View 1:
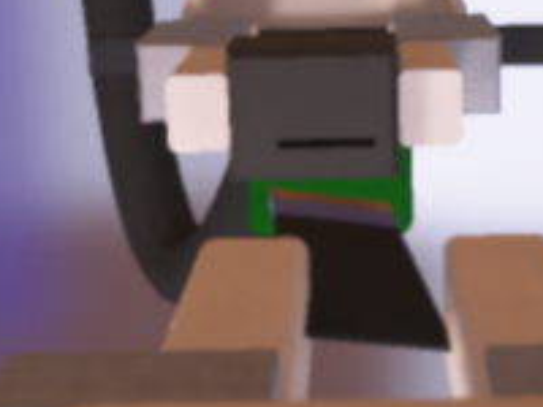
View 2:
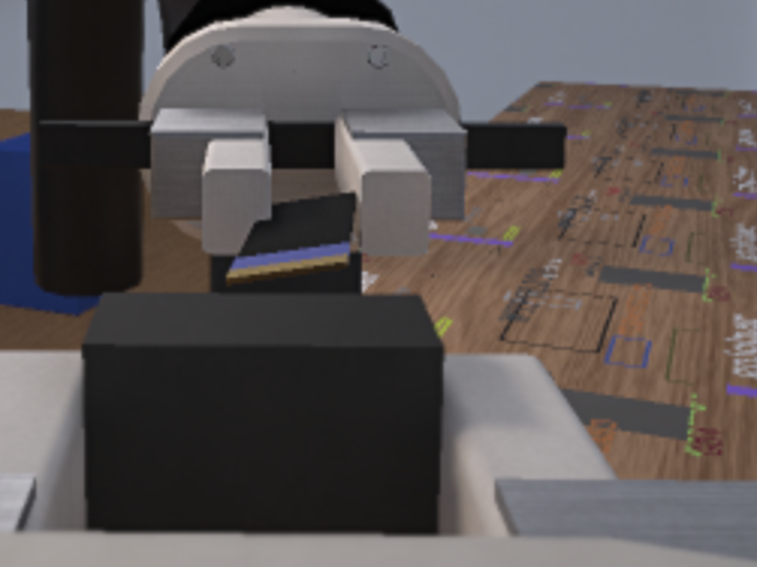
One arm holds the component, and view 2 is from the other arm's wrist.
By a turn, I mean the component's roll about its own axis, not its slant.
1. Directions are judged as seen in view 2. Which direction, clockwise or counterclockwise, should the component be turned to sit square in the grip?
clockwise
